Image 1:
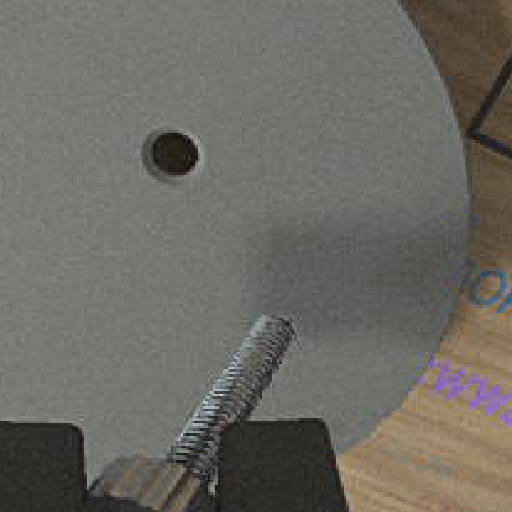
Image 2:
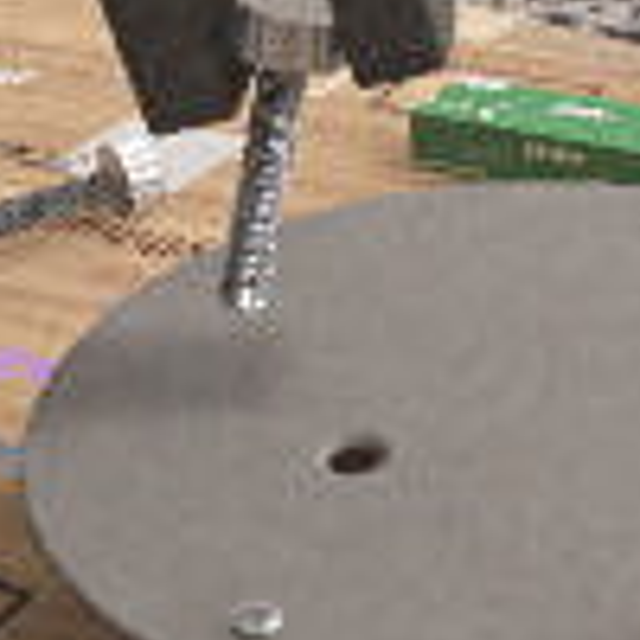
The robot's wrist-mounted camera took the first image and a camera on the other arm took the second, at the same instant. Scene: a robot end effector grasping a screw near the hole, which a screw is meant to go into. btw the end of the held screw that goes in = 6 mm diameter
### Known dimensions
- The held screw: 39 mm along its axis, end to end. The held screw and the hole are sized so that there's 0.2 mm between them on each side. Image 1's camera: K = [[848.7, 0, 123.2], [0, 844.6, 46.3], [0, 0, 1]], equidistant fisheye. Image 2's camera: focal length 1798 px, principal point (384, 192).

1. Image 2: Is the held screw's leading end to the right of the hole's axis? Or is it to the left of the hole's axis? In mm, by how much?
left, 11.2 mm
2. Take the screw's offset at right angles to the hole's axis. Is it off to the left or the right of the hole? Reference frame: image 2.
left
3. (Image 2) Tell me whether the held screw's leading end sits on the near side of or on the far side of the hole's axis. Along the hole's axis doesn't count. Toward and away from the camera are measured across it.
far side
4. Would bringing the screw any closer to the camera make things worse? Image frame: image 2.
No
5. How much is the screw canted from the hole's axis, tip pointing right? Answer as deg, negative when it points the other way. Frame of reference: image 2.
-14.9
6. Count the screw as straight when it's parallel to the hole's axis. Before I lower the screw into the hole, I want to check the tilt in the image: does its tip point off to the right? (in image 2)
No
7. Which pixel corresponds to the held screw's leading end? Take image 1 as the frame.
(277, 330)
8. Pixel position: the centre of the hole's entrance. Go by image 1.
(173, 156)
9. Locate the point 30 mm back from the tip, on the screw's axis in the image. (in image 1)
(175, 489)
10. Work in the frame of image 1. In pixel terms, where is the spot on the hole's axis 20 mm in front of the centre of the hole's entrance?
(139, 232)
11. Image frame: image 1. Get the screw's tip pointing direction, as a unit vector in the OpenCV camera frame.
[0.48, -0.29, 0.83]
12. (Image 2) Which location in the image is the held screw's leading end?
(240, 299)
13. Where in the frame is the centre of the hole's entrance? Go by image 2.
(353, 453)
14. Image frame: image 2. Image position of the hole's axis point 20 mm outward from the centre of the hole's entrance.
(339, 295)
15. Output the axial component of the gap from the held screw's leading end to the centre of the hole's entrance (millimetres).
8.9 mm
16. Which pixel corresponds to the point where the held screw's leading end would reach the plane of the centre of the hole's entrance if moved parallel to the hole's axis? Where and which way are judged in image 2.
(247, 363)
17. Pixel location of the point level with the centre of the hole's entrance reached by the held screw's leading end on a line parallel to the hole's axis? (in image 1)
(283, 293)
